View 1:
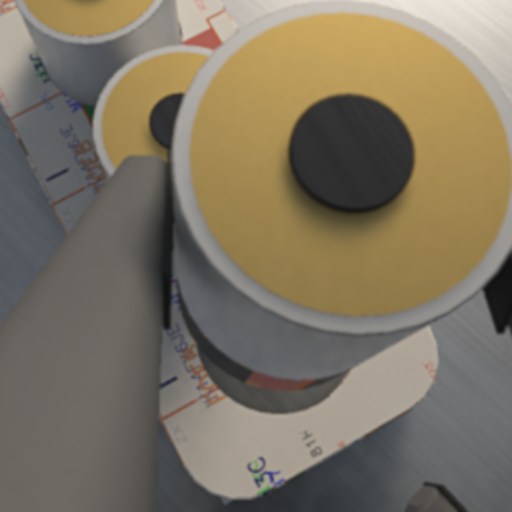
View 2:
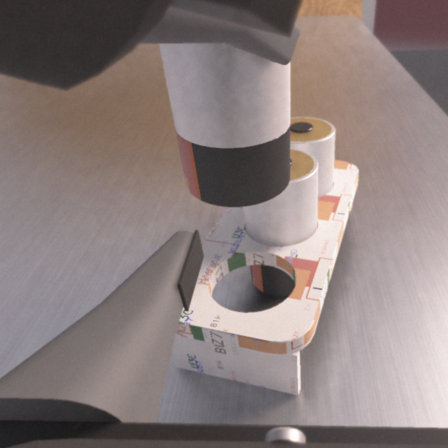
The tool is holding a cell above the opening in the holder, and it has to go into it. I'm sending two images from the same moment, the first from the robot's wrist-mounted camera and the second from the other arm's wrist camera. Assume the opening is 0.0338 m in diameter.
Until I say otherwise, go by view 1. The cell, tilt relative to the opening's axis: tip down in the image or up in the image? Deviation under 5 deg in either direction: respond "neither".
neither
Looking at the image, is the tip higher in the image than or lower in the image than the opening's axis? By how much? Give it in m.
Higher, 0.0002 m
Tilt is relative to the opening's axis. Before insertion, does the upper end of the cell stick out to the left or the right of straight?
right
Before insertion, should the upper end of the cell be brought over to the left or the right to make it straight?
left
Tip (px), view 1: (280,283)
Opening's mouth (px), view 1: (276,328)
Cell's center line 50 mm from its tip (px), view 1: (330,190)
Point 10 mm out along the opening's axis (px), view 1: (278,320)
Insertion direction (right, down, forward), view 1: [0.06, 0.35, 0.94]
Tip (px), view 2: (239,178)
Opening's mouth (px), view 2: (252,279)
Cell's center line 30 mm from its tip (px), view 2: (230,83)
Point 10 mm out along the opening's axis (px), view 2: (250,259)
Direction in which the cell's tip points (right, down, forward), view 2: [-0.01, 0.77, 0.63]
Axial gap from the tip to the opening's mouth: 0.0435 m
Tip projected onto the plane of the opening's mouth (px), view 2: (251,277)
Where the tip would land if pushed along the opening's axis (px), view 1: (269,327)
